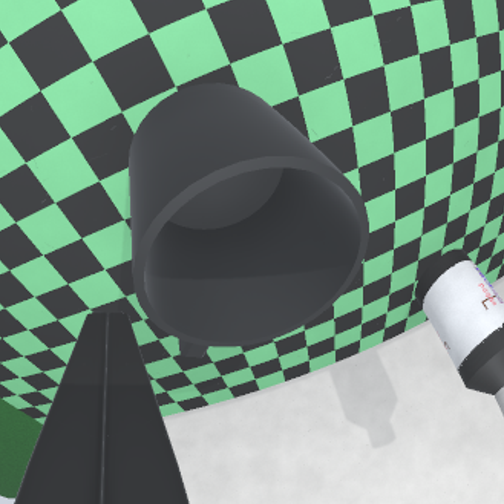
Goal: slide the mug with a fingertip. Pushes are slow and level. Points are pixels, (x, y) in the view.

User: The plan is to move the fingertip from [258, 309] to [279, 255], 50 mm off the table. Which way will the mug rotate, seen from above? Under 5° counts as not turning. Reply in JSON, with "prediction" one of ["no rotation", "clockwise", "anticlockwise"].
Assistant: {"prediction": "anticlockwise"}
